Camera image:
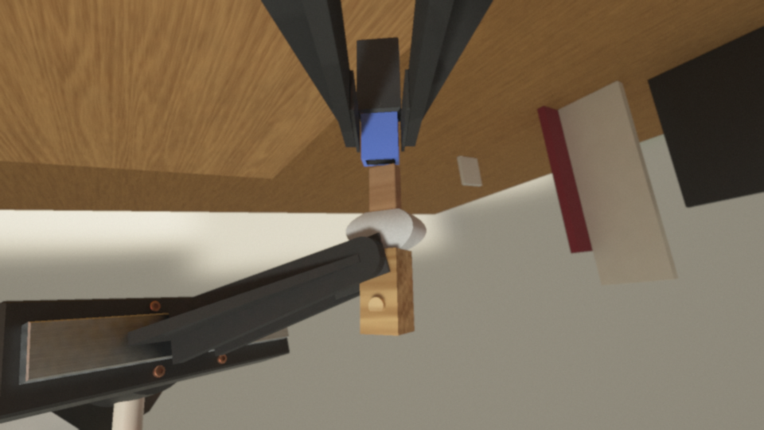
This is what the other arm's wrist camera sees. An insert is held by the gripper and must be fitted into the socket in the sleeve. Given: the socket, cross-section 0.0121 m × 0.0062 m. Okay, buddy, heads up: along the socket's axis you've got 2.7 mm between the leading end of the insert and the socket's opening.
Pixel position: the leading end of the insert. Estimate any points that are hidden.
[384, 168]
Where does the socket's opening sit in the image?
[380, 161]
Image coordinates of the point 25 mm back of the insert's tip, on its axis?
[385, 228]
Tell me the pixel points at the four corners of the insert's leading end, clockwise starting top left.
[369, 168], [393, 163], [400, 167], [375, 172]
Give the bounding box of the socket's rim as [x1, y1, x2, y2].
[365, 158, 395, 165]
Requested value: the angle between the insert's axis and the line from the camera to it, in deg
71 deg
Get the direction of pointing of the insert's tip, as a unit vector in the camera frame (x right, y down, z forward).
[-0.02, -0.98, 0.20]
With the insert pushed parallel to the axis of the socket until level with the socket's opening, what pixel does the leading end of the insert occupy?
[384, 161]
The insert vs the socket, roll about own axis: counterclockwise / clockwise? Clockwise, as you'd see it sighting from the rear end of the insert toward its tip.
counterclockwise
